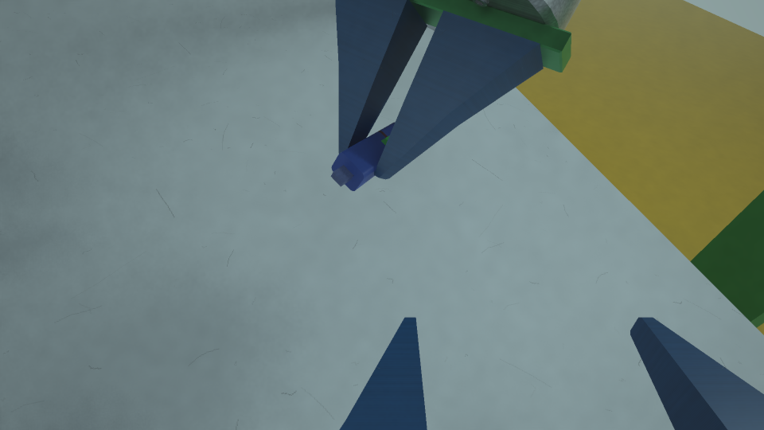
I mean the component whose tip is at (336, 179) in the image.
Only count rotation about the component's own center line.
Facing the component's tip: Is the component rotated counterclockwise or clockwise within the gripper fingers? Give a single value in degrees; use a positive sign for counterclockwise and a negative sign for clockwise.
-23
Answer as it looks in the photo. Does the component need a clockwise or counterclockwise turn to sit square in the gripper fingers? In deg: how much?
Counterclockwise, 23°
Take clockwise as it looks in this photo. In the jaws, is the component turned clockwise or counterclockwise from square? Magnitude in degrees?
Clockwise, 23°
